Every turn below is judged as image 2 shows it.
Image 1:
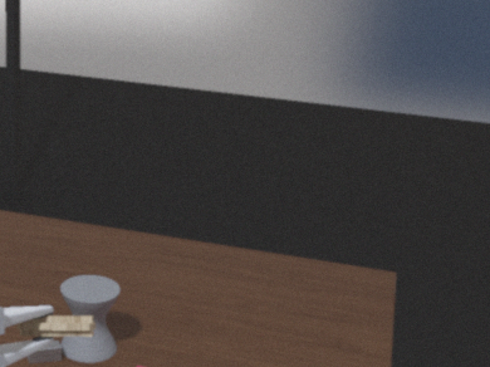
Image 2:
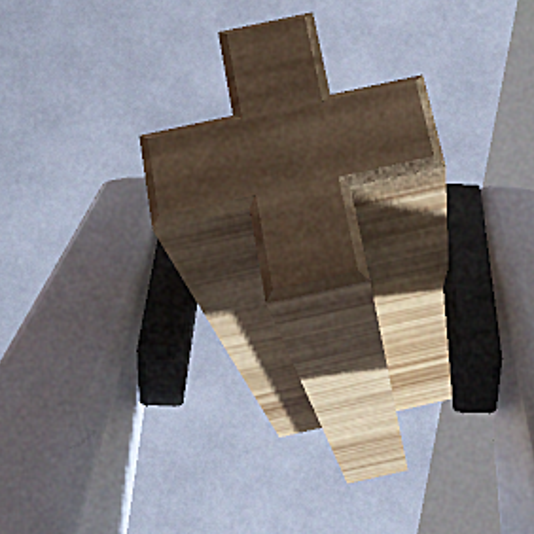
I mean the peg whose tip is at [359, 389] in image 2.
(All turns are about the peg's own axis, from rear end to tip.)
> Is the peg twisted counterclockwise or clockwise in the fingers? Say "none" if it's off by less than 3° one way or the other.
Counterclockwise
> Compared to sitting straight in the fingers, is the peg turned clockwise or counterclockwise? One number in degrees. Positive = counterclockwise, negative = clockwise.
13
